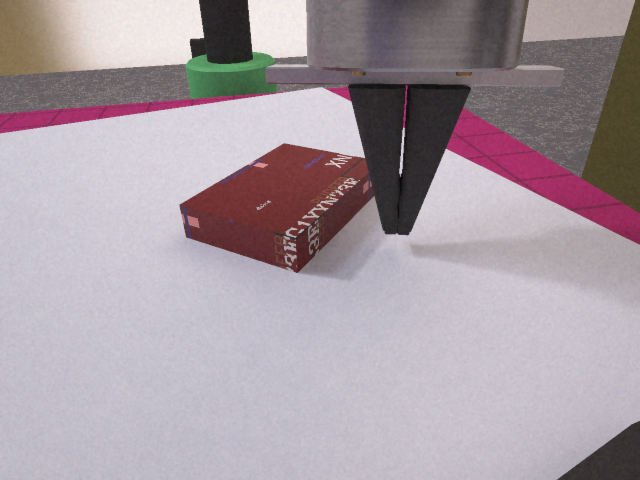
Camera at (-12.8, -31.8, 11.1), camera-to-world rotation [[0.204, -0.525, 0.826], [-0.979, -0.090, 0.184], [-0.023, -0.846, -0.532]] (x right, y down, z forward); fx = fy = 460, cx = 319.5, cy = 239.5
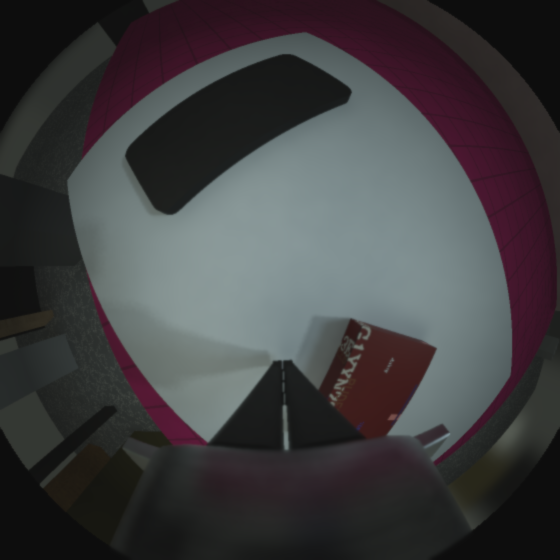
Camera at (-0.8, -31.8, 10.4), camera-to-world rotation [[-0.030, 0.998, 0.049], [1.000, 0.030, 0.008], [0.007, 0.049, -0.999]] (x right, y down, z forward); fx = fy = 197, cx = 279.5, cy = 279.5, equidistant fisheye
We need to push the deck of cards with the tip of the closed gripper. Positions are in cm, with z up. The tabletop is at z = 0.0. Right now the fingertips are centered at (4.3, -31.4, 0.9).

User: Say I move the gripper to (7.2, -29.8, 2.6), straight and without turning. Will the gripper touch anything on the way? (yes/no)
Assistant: no

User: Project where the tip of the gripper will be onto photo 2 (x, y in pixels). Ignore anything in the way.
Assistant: (311, 427)

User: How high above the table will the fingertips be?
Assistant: 2.6 cm

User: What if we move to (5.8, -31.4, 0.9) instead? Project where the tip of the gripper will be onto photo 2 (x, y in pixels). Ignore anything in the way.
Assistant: (281, 390)

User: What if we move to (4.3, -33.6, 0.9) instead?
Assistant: (241, 365)

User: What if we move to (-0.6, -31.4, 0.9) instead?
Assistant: (286, 273)
